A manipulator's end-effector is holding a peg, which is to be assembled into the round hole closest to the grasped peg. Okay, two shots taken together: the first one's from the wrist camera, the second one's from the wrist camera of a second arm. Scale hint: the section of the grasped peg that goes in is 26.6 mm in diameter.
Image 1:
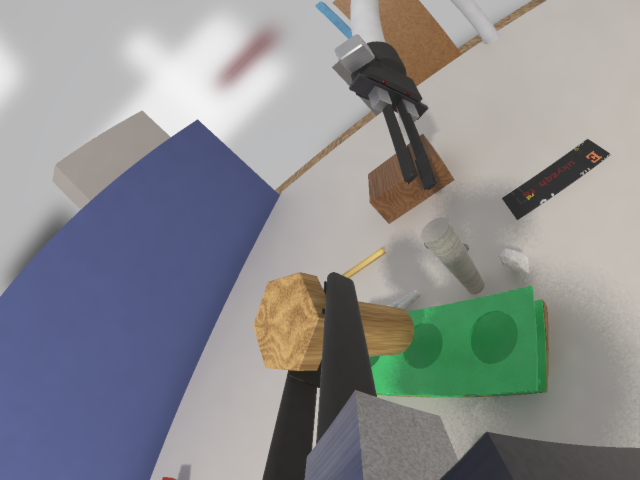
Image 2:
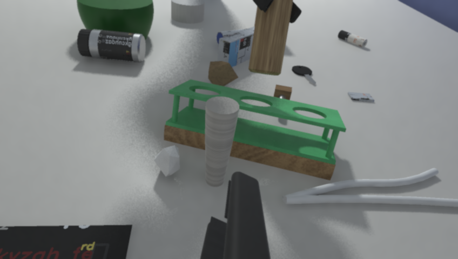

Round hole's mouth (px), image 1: (421, 345)
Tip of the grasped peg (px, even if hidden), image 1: (395, 331)
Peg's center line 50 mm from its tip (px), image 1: (331, 327)
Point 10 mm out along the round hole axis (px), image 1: (412, 342)
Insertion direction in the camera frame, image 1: [0.75, 0.42, 0.51]
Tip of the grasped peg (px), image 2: (264, 73)
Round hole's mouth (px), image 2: (256, 101)
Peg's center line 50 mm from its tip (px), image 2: (274, 10)
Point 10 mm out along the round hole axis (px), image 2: (258, 89)
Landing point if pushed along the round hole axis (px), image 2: (258, 102)
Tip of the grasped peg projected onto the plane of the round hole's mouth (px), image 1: (419, 339)
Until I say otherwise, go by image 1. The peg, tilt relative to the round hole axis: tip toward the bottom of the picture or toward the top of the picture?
Up
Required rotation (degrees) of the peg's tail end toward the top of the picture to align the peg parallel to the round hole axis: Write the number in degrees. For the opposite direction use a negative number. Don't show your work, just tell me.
10
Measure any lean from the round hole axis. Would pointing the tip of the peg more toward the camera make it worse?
No
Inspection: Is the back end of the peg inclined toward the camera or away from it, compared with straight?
The back end is inclined 7° toward the camera.
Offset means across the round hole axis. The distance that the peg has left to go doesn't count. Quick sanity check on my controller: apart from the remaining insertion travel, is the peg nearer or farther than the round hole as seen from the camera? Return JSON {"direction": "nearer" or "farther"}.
{"direction": "farther"}
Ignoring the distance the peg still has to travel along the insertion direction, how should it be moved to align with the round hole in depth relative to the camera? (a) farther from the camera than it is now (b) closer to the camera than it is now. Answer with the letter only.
b
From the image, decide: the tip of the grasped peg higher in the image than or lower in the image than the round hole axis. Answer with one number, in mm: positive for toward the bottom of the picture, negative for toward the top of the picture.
-2.8
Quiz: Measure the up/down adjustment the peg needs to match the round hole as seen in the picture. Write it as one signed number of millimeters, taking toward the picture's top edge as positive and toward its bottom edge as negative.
-2.8 mm
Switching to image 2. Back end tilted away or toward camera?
away
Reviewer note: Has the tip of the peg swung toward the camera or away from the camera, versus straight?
The tip has swung 12° toward the camera.
